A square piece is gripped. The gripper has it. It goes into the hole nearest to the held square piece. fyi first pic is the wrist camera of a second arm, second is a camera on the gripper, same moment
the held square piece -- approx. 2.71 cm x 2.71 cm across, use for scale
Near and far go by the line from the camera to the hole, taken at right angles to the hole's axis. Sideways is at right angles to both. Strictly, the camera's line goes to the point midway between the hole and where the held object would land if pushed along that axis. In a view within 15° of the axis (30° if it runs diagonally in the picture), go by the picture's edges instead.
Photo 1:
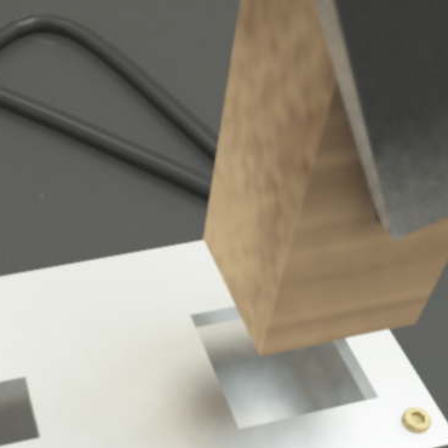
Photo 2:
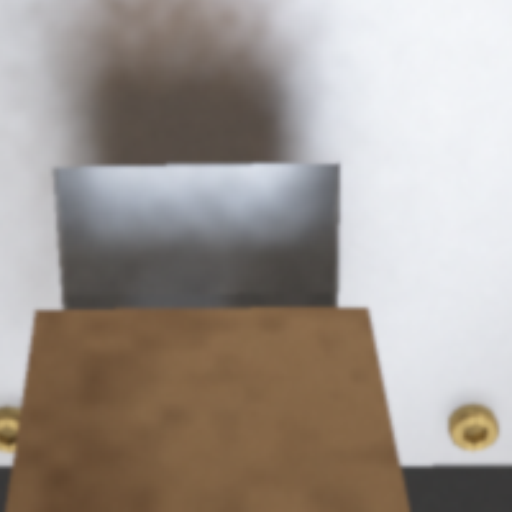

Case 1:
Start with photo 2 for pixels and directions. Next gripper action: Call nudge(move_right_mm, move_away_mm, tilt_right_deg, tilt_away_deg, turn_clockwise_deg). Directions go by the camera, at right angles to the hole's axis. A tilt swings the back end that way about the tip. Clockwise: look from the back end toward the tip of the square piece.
nudge(-0.1, -0.1, 0, 0, 0)
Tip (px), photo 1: (304, 279)
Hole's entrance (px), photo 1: (280, 354)
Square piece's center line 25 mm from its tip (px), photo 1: (341, 161)
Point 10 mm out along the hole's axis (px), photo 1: (291, 321)
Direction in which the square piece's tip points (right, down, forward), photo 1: [-0.01, 0.61, 0.79]
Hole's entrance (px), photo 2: (199, 284)
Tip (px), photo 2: (204, 439)
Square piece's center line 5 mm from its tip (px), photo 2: (205, 484)
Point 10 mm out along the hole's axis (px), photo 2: (200, 352)
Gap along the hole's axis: 20.9 mm
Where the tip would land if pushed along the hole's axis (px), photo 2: (200, 285)
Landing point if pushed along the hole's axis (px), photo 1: (281, 354)
